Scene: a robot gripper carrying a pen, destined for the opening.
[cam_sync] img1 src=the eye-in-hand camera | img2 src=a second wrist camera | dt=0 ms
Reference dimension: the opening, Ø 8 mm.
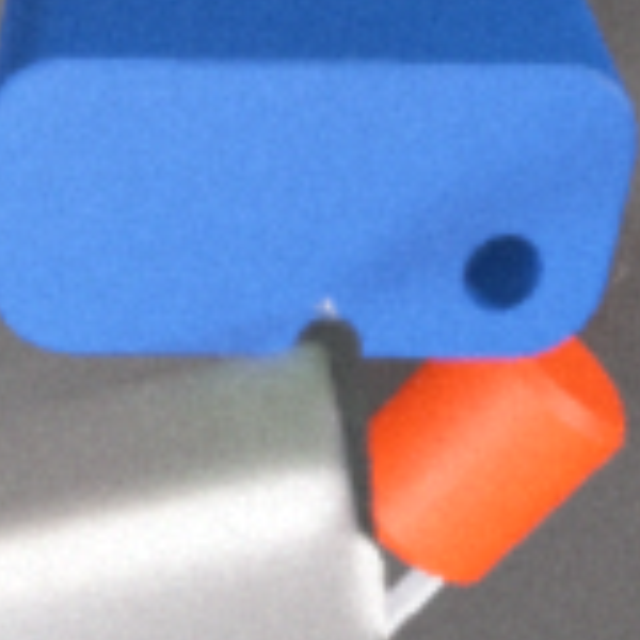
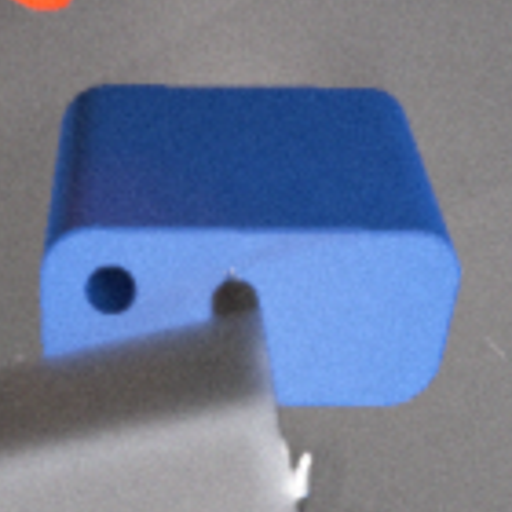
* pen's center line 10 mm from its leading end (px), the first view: (327, 353)
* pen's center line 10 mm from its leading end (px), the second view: (234, 304)
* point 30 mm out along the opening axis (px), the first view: (545, 434)
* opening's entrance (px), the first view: (502, 274)
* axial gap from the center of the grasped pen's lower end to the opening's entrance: 0.2 mm
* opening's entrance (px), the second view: (110, 290)
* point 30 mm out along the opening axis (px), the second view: (104, 400)
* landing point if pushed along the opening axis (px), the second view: (229, 270)
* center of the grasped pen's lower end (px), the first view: (324, 304)
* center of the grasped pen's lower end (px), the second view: (229, 270)
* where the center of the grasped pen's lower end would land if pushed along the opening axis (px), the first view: (324, 304)
